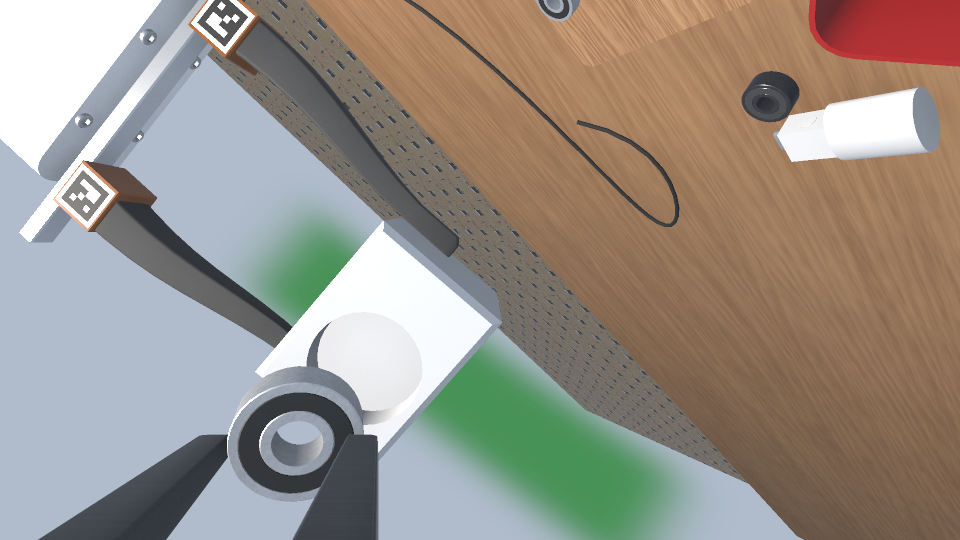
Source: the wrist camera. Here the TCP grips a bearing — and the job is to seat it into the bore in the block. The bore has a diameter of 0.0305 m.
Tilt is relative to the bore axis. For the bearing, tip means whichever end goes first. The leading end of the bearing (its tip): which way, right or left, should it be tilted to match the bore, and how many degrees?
Right, 14°
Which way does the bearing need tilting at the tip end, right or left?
Right
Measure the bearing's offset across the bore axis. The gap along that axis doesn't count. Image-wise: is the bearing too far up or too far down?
Too far down
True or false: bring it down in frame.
False
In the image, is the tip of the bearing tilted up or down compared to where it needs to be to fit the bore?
up
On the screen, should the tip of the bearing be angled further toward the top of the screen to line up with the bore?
No
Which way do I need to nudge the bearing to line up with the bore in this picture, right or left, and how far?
Right, 14.1 mm
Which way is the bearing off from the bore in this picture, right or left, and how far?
Left, 14.1 mm
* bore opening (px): x=364, y=369
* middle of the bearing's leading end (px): x=300, y=423
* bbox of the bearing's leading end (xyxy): [234, 366, 362, 477]
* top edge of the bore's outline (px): x=362, y=312
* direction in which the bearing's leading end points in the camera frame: [-0.24, -0.22, 0.95]
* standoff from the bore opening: 9.2 mm
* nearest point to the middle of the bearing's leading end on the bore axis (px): x=356, y=380
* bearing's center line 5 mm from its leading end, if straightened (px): x=293, y=431
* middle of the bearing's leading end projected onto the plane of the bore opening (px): x=311, y=409
